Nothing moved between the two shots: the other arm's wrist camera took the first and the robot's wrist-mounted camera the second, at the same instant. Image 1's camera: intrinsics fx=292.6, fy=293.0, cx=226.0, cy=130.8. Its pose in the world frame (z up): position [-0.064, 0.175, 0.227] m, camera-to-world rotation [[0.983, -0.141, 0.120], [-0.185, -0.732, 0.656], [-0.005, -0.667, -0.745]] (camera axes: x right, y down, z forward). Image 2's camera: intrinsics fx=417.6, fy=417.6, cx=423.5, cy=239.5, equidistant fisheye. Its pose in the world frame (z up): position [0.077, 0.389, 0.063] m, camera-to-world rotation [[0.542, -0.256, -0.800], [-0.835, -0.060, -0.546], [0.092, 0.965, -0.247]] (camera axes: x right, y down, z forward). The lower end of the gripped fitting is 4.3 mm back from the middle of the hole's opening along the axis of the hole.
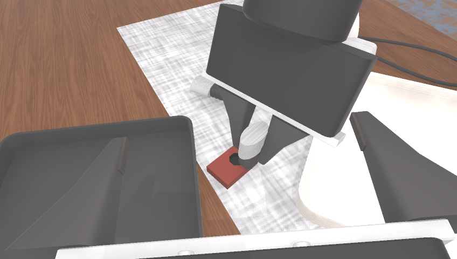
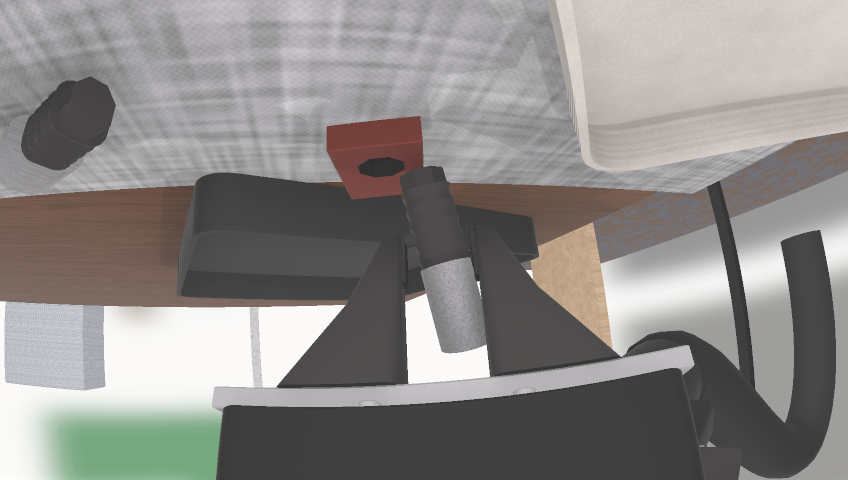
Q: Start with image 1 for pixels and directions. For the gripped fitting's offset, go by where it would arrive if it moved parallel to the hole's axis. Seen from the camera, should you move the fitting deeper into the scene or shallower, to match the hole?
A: Deeper
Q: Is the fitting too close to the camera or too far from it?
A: Too close
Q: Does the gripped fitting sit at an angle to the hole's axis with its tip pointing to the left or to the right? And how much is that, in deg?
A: 3° left
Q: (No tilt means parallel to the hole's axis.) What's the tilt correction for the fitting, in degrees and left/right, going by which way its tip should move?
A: 3° right
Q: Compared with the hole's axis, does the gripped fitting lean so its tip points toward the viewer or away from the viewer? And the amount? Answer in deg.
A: 11° away
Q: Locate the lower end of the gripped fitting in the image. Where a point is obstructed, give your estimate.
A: (248,162)
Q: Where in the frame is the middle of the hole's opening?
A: (237,159)
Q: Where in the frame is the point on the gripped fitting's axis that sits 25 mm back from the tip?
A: (250,149)
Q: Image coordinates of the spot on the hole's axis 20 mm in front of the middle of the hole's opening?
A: (237,145)
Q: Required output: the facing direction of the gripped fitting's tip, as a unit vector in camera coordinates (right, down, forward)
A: [-0.03, 0.51, 0.86]
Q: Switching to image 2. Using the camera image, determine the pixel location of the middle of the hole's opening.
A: (381,167)
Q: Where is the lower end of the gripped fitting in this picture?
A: (420,174)
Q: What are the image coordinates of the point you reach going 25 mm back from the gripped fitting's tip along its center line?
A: (442,254)
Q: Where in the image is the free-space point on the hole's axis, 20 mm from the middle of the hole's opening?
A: (385,229)
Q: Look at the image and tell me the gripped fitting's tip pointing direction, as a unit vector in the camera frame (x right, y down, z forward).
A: [-0.25, -0.96, 0.13]
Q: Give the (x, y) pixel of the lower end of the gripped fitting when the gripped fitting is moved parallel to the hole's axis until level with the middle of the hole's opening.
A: (419,161)
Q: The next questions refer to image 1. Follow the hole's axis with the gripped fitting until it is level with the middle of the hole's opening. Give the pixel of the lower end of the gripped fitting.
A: (247,165)
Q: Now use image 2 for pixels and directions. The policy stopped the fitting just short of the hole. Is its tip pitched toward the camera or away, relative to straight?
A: Its tip is pitched toward the camera.
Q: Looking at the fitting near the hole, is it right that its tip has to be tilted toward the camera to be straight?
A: No
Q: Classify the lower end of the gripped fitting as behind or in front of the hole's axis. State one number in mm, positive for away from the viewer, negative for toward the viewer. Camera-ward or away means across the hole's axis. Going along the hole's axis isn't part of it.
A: -2.5
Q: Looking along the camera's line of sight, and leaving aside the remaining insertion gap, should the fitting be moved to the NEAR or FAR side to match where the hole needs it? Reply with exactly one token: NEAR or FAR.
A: FAR
